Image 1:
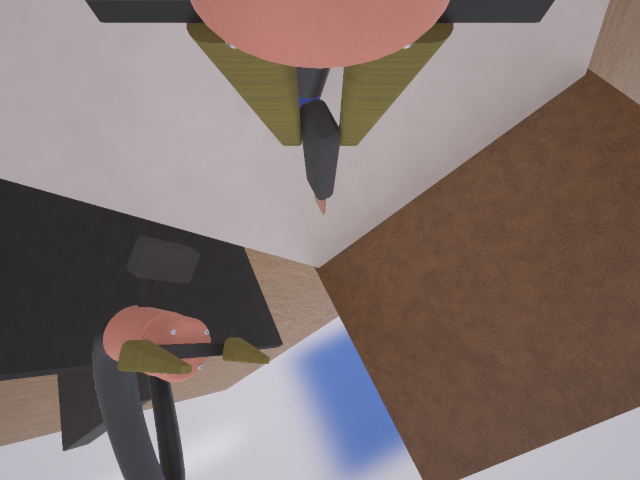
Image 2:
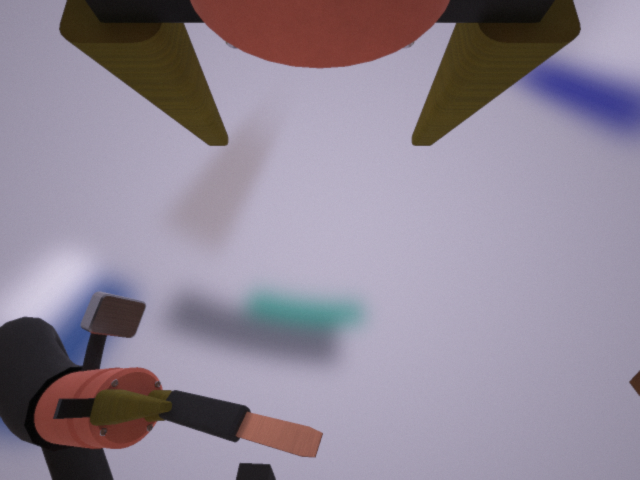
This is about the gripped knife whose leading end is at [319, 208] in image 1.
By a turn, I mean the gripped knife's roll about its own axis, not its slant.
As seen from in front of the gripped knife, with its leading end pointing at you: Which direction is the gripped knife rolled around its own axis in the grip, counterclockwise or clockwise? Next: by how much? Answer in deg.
Clockwise, 27 deg
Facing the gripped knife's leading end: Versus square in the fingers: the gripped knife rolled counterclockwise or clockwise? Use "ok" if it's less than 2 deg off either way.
Clockwise
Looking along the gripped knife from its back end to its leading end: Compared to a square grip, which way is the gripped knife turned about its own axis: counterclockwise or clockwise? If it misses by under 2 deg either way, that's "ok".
Counterclockwise
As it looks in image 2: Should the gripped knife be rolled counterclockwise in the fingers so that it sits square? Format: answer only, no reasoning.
Yes
